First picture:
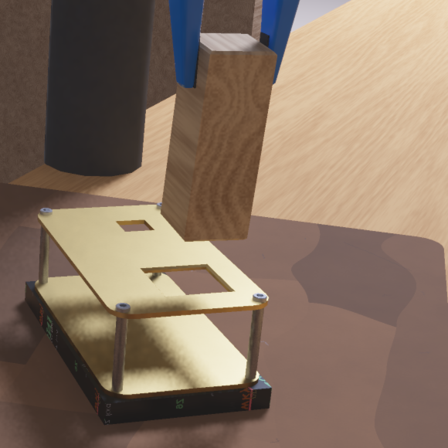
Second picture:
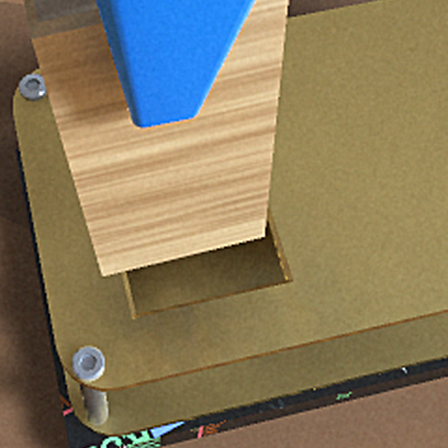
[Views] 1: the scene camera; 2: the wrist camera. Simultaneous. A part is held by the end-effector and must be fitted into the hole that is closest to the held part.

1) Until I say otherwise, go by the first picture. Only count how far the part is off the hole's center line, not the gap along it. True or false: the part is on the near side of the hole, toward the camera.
True

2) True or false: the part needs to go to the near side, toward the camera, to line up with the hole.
False

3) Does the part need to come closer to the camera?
No.

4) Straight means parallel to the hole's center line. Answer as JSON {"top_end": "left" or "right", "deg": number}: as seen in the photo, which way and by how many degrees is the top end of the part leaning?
{"top_end": "right", "deg": 3}

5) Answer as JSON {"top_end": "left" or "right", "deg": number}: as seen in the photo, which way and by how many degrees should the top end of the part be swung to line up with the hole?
{"top_end": "left", "deg": 3}

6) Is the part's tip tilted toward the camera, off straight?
No.

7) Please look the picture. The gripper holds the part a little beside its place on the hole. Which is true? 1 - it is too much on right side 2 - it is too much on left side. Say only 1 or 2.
1

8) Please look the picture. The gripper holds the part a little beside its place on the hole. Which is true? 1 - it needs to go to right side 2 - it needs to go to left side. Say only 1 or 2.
2
